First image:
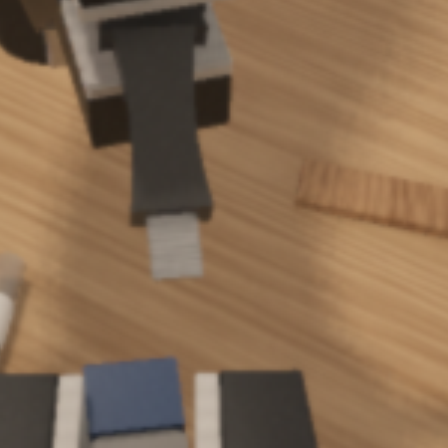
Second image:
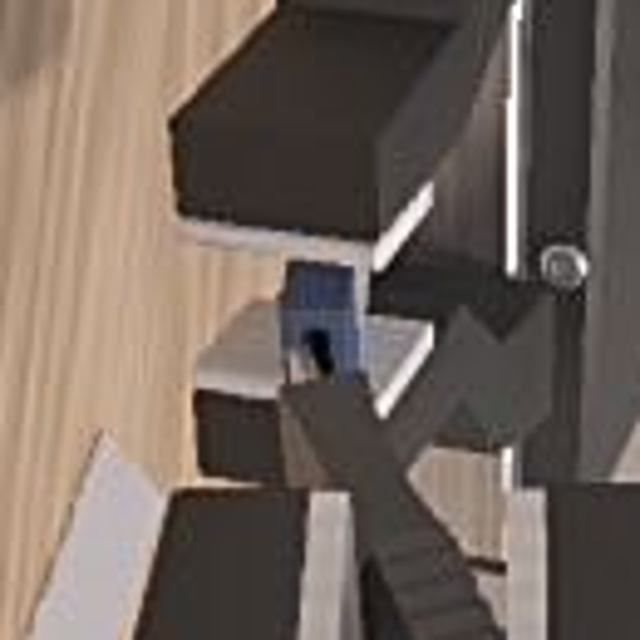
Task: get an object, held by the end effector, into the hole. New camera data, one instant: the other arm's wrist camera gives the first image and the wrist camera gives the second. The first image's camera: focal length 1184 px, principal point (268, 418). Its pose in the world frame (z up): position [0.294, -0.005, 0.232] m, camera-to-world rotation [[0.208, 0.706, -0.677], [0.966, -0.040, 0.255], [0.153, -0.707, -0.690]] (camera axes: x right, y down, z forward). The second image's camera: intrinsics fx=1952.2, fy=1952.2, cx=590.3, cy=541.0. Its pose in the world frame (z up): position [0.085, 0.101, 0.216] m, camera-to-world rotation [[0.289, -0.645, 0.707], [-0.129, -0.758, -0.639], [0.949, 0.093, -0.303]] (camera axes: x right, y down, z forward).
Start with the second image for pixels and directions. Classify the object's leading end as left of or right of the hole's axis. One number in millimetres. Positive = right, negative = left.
-1.1

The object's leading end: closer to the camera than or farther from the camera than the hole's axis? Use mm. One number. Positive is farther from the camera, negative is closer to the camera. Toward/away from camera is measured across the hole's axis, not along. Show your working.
The second image: leading end at (300, 377), hole at (317, 364)
The first image: leading end at (177, 278), hole at (130, 371)
Let g be the gap along the axis, d the offset away from the second image's camera, and s the offset to the right in the second image
s ≈ -1.1 mm
In the second image it looks 1.2 mm out along the axis: 0.57 g + 0.82 d = 1.2
In the first image it looks 9.8 mm out along the axis: 0.88 g - 0.08 d + 0.46 s = 9.8
Solving: g = 11.1 mm, d = -6.3 mm
Answer: -6.3

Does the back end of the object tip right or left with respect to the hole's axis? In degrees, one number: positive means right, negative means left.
19

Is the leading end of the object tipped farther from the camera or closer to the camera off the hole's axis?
farther
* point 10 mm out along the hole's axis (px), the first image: (121, 292)
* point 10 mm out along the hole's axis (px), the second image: (307, 437)
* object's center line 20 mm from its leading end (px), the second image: (377, 534)
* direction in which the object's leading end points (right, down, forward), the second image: [-0.37, -0.59, 0.72]
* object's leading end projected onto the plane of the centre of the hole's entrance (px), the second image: (311, 297)
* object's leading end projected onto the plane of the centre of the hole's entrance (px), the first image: (189, 365)
